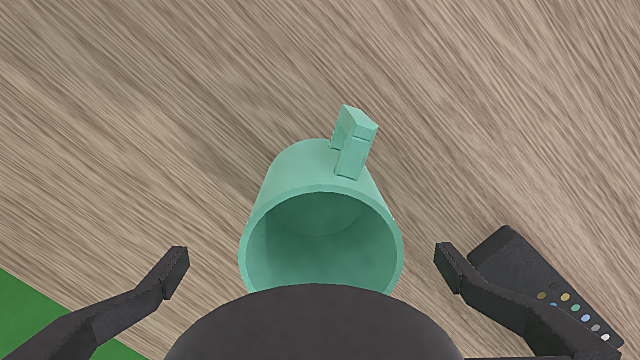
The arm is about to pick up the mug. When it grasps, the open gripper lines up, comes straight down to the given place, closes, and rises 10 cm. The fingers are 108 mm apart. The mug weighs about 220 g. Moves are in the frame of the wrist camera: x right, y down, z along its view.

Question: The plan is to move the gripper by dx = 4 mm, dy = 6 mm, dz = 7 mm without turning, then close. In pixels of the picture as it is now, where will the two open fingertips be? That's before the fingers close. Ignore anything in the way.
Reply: (203, 265) and (437, 261)

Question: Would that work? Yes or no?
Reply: No

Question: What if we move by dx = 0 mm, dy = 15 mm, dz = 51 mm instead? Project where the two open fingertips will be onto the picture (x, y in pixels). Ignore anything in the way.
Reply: (224, 261) and (403, 258)

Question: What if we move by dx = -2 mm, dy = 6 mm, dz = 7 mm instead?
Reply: (191, 264) and (425, 260)

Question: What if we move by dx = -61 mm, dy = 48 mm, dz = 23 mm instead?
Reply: (87, 340) and (299, 335)

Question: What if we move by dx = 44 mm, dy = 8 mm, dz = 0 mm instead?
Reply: (289, 274) and (532, 270)
